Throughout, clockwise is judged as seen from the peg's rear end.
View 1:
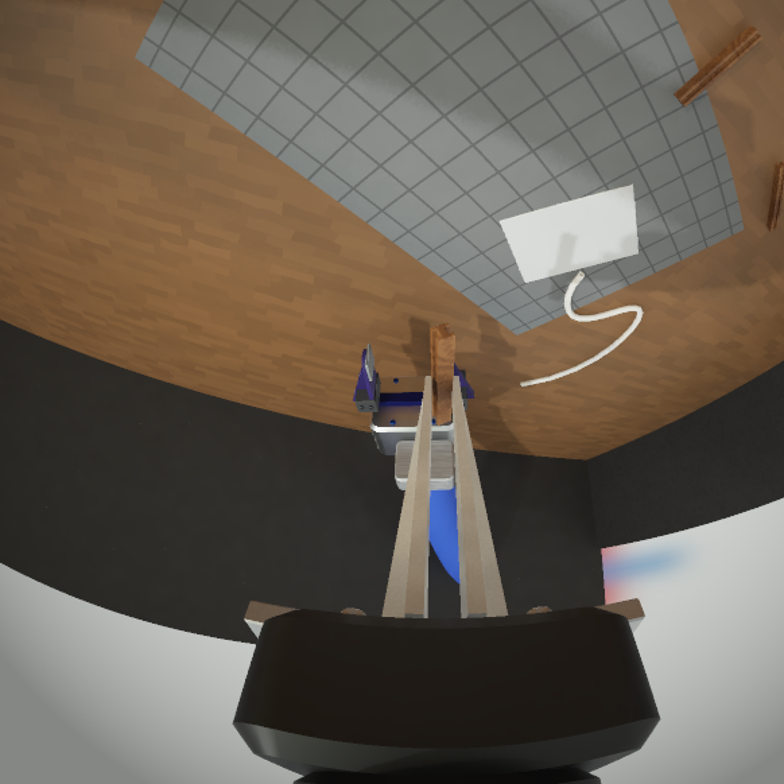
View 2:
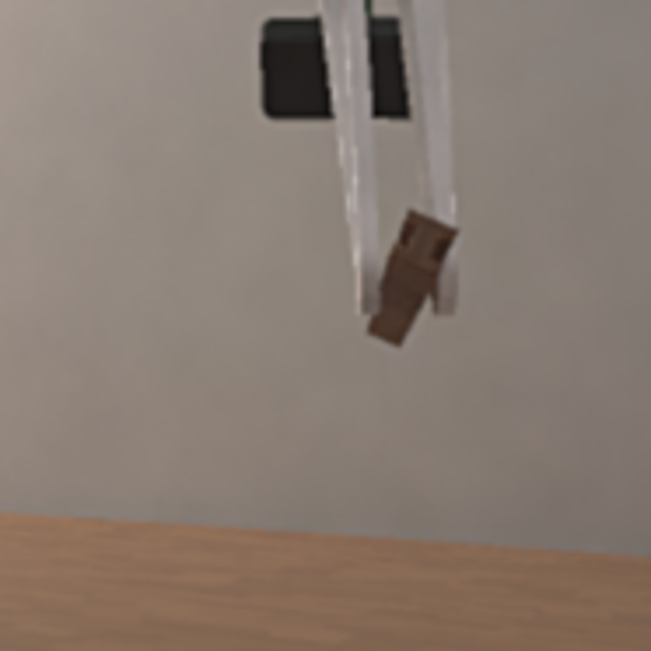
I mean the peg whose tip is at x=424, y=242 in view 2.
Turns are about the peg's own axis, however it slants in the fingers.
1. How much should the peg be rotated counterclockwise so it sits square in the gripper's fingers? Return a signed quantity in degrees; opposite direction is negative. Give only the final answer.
-24.1
